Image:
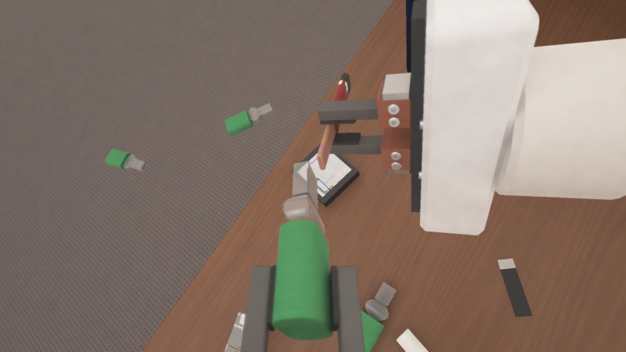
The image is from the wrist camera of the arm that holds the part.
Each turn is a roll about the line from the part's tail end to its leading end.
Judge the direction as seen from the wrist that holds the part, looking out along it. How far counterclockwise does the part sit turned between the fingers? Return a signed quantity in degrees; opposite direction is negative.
19
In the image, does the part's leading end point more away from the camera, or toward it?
away
